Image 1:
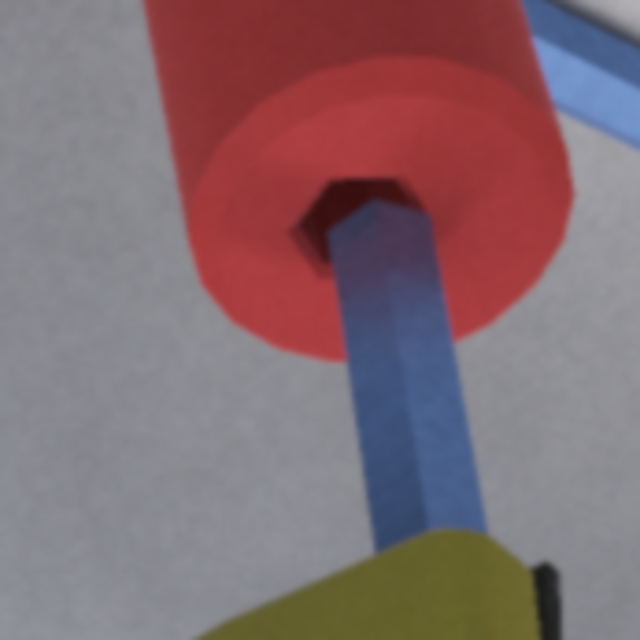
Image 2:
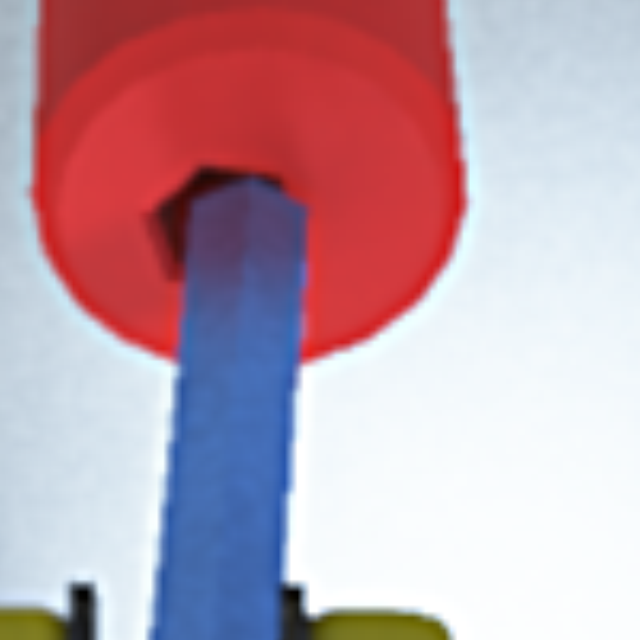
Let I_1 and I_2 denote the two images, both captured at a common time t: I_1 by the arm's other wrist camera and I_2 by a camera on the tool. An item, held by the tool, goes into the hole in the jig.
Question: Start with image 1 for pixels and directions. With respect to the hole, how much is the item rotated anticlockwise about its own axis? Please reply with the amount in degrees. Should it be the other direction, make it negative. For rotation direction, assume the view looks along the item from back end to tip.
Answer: -17

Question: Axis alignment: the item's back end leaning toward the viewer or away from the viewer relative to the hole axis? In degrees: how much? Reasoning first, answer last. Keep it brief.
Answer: If it were straight, the item would be seen about 42° from end-on
It's seen about 39° from end-on
Its back end leans 42 - 39 = 3° toward the viewer, so its tip points away from the viewer
=> Toward, 3°

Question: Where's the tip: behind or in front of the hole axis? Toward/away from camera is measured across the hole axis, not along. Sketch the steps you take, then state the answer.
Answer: Image 1: tip at [382, 242], hole at [361, 228]
Image 2: tip at [250, 227], hole at [222, 229]
Let g be the gap along the axis, d the offset away from image 1's camera, and s the offset to the right in image 1
s ≈ 0.8 mm
In image 1 it looks 0.9 mm out along the axis: 0.66 g + 0.75 d = 0.9
In image 2 it looks 1.2 mm across the axis (right is positive): 0.87 d + 0.49 s = 1.2
Solving: g = 0.3 mm, d = 0.9 mm
=> Behind

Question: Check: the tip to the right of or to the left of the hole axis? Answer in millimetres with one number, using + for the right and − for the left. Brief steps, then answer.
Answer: Tip at [382, 242], hole at [361, 228]
Gap along the axis ≈ 0.3 mm
Pushed straight in, it lands at [381, 238]
Its miss has a component of 17.1 px to the right
Scale that way ≈ 20.11 px/mm
Offset = 17.1 / 20.11 = 0.9 mm
=> 0.9

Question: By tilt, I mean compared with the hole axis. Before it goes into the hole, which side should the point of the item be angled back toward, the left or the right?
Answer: It should be angled back toward the left.

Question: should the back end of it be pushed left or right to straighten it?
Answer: right

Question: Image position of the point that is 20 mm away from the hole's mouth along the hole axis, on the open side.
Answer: [431, 515]

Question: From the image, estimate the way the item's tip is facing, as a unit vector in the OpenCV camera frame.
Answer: [-0.12, -0.76, 0.64]

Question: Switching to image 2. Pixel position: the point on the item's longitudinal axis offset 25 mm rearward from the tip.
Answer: [218, 614]

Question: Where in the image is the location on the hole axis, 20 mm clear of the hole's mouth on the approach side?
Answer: [231, 522]

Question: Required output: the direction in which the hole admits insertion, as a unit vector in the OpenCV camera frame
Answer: [-0.01, -0.73, 0.68]

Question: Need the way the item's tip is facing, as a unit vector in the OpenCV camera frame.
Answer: [0.06, -0.74, 0.67]

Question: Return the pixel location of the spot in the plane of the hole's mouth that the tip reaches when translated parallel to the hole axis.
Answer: [250, 222]

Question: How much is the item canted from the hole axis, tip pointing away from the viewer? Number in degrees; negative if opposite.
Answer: -1

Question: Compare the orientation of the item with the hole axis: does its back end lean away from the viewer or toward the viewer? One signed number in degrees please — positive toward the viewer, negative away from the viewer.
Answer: -1
